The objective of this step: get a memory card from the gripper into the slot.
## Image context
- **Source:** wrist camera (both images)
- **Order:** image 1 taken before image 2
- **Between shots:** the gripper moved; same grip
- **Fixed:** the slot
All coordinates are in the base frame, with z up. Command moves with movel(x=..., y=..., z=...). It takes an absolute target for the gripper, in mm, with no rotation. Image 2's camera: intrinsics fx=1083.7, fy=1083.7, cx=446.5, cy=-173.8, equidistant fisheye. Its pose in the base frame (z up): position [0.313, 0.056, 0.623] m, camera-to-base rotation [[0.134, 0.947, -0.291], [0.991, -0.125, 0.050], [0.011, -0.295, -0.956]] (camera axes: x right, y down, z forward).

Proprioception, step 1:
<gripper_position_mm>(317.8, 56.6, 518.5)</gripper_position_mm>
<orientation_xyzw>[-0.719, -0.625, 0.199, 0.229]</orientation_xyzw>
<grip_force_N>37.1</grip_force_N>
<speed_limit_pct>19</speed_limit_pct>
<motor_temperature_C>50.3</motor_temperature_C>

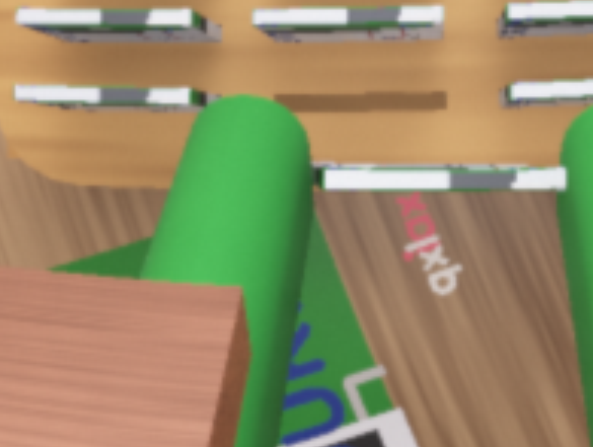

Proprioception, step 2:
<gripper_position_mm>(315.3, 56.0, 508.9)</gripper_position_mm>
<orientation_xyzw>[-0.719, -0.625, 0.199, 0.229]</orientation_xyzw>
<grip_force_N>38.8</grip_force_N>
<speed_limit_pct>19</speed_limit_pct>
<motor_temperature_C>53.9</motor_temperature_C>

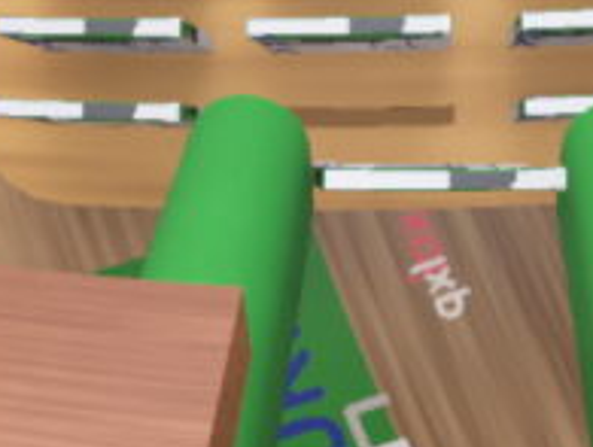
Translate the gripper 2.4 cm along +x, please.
movel(x=339.3, y=56.0, z=508.9)
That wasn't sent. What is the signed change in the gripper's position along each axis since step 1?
(-2.5, -0.6, -9.6)
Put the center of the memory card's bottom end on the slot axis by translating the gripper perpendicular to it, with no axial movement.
movel(x=307.5, y=52.0, z=508.9)
